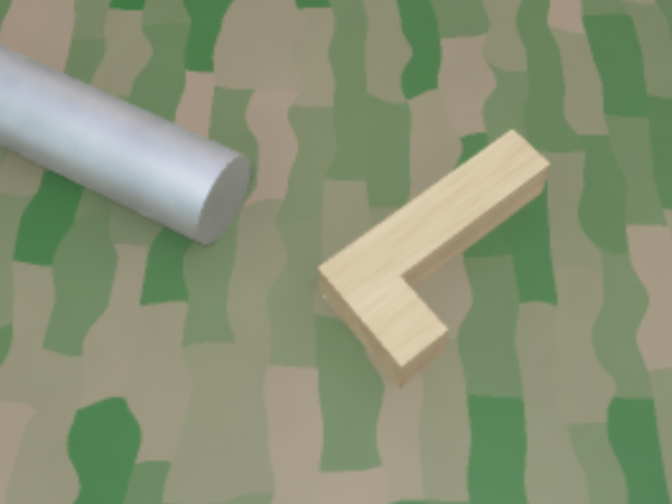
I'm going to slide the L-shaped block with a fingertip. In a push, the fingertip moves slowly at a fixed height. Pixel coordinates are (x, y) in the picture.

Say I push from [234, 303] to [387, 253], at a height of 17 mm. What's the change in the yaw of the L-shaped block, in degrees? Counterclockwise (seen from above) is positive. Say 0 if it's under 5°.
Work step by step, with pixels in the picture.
In the picture, it goes mostly right.
The center of mass is at [429, 248]. Projected to the push's height, it's at [430, 241].
The push's line passes through the center of mass.
Pushing right, through the center of mass, slides it with almost no turn.
Answer: 0
